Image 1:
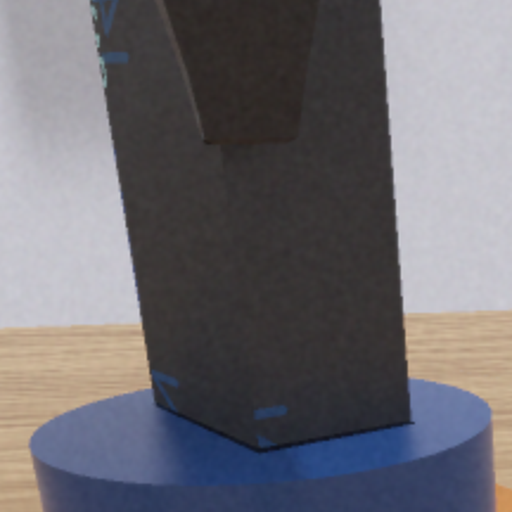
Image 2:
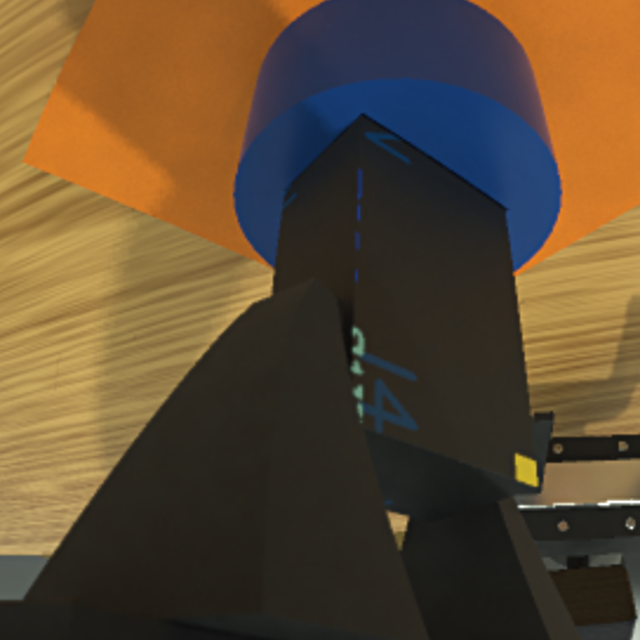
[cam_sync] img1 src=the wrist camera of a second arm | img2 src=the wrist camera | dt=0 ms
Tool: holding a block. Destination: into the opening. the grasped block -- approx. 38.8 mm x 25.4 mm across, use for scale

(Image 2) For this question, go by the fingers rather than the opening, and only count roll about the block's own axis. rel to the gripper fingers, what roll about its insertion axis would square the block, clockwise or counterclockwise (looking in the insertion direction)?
clockwise
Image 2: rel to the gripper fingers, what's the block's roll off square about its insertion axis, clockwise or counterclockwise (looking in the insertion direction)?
counterclockwise
